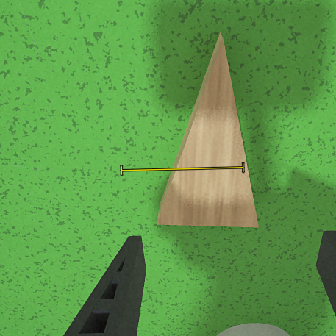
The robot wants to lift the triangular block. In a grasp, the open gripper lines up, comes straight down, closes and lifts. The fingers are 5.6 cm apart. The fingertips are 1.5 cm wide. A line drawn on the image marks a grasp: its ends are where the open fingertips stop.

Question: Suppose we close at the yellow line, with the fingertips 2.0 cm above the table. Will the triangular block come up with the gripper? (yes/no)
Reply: no
